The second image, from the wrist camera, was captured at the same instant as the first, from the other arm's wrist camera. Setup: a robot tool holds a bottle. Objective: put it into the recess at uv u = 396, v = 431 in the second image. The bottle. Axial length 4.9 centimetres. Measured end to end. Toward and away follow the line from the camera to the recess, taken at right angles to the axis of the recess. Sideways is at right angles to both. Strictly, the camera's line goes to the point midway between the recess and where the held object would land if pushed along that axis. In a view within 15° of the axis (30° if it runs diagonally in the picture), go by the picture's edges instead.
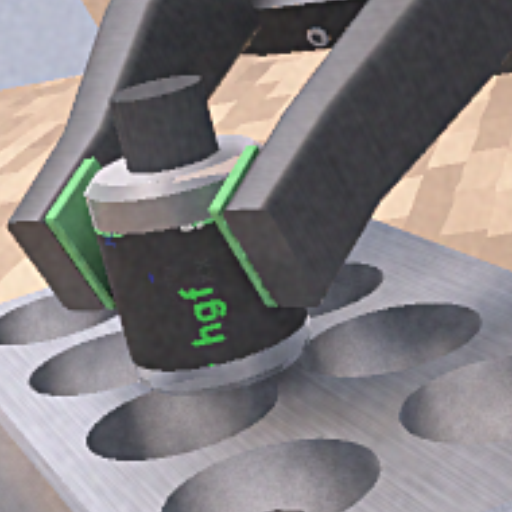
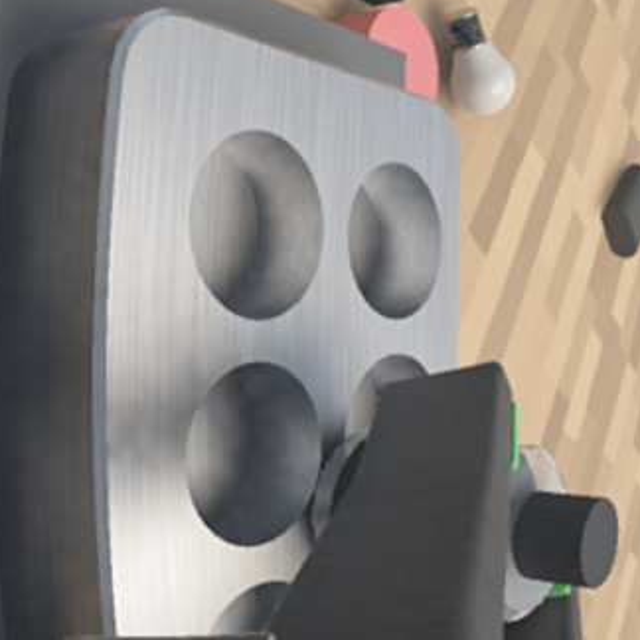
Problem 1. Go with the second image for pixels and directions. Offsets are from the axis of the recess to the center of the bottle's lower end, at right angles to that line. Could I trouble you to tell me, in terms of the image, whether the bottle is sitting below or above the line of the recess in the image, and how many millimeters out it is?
Below, 16 mm
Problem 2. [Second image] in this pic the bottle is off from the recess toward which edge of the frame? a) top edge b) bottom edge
b
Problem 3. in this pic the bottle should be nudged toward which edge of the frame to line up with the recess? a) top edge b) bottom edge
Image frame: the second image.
a
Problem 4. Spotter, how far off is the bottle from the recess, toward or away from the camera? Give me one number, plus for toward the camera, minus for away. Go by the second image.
+9 mm
